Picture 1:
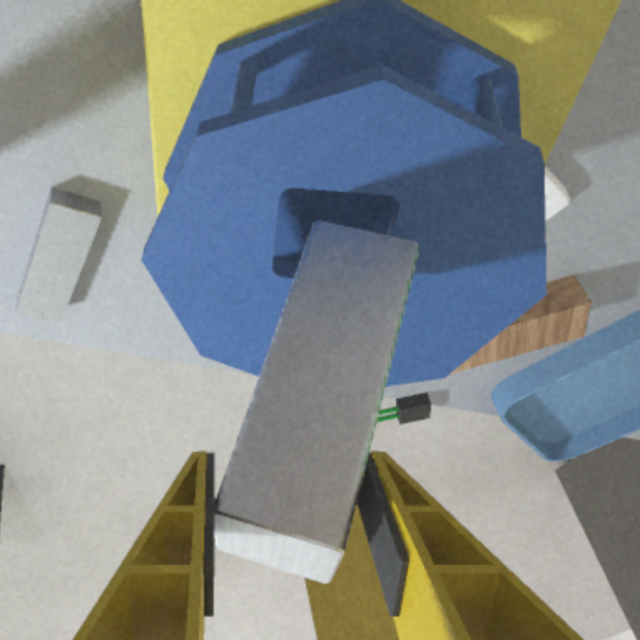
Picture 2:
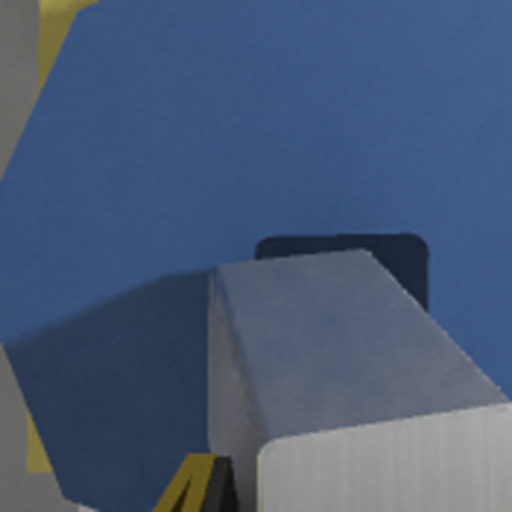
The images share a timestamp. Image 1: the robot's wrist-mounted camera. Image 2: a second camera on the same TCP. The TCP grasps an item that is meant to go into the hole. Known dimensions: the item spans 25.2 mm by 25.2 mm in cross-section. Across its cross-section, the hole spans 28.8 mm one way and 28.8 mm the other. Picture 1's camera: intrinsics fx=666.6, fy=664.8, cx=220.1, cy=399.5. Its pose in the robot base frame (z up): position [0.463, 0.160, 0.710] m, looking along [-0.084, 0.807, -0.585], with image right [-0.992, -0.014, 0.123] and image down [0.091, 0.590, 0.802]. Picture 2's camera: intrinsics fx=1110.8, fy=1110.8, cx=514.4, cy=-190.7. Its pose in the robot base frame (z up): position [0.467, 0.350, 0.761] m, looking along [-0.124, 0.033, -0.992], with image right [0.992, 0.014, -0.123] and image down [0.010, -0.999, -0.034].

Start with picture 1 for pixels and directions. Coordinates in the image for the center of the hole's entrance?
(331, 239)
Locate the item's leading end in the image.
(359, 265)
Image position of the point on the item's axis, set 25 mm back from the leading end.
(335, 346)
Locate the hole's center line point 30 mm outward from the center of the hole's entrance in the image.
(330, 326)
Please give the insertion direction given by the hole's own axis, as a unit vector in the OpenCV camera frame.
[0.11, -0.80, 0.59]
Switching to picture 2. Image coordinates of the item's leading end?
(291, 341)
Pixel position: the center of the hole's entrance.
(339, 324)
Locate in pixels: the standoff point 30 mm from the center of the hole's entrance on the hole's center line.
(328, 419)
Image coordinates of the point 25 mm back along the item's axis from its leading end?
(315, 393)
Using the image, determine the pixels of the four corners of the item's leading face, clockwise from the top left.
(212, 267), (368, 251), (369, 413), (210, 437)
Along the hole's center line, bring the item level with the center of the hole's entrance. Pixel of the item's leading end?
(296, 320)
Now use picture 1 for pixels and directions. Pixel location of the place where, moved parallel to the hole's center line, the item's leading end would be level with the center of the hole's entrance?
(358, 244)
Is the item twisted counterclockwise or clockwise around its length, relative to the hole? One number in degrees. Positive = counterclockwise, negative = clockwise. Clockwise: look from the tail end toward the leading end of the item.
+1.0
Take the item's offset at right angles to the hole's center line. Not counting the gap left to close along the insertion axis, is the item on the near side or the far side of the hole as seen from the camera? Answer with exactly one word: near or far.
far
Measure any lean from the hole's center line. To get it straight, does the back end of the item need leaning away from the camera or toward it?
Toward the camera
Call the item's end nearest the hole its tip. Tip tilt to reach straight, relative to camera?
6.2° away from the camera.
